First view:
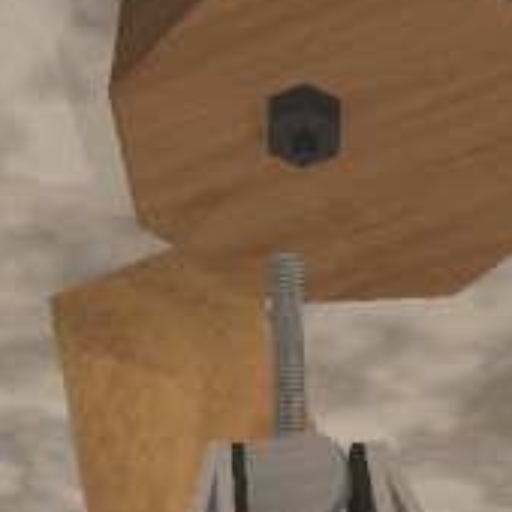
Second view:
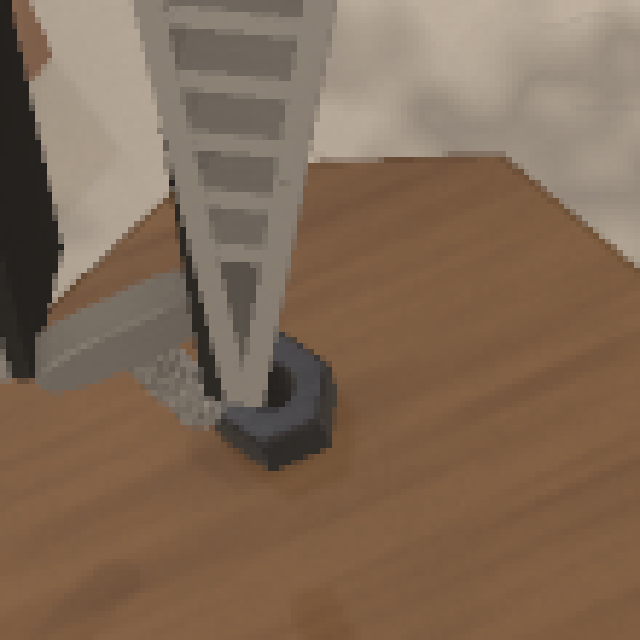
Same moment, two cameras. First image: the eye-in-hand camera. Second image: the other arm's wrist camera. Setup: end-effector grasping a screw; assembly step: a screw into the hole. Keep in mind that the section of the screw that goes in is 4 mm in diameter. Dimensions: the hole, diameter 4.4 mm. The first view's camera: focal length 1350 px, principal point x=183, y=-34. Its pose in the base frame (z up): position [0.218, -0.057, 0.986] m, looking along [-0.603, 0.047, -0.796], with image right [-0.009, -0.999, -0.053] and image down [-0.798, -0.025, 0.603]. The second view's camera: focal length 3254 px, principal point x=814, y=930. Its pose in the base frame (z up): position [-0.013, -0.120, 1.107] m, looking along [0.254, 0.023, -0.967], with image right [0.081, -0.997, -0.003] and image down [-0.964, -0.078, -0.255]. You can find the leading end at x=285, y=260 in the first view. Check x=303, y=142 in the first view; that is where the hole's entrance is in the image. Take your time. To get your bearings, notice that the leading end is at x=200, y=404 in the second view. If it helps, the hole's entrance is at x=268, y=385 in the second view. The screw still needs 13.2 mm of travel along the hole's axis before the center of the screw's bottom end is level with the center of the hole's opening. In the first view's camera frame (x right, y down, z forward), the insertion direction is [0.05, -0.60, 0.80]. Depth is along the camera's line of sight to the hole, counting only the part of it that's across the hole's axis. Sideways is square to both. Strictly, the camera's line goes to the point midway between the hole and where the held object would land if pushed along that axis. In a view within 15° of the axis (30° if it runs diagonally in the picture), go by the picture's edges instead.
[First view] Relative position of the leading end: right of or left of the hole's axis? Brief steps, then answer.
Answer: Leading end at x=285, y=260, hole at x=303, y=142
Gap along the axis ≈ 13.2 mm
Pushed straight in, it lands at x=284, y=183
Its miss has a component of 19.8 px left
Scale that way ≈ 7.63 px/mm
Offset = 19.8 / 7.63 = 2.6 mm
So: left
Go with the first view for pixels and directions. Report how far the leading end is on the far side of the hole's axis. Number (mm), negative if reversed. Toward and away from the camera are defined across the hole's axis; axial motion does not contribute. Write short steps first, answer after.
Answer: The first view: leading end at x=285, y=260, hole at x=303, y=142
The second view: leading end at x=200, y=404, hole at x=268, y=385
Let g be the gap along the axis, d the offset away from the first view's camera, and s the offset to the right in the first view
s ≈ -2.6 mm
In the first view it looks 14.7 mm out along the axis: 0.7 g + 0.71 d + 0.01 s = 14.7
In the second view it looks 0.5 mm out along the axis: 0.44 g - 0.82 d - 0.36 s = 0.5
Solving: g = 13.3 mm, d = 7.7 mm
So: +7.7
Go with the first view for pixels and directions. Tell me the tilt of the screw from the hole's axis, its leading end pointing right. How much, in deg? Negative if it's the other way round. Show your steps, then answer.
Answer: Leading end at x=285, y=260
20 mm back along its center line: x=289, y=417
If it were straight, that would be at x=286, y=397
The difference has a component of 2.3 px right
At about 8.74 px/mm, that's 2.3 / 8.74 = 0.3 mm
Its rear end leans asin(0.3 / 20) = 1° that way, so its leading end points left
So: -1
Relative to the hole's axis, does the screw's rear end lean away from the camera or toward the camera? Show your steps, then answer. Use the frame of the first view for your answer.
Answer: If it were straight, the screw would be seen about 49° from end-on
It's seen about 63° from end-on
Its rear end leans 63 - 49 = 14° away from the camera, so its leading end points toward the camera
So: away
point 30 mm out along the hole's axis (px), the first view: x=308, y=331
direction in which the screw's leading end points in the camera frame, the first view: [0.02, -0.77, 0.64]
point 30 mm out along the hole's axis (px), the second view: x=200, y=215
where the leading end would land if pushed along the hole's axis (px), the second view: x=230, y=471
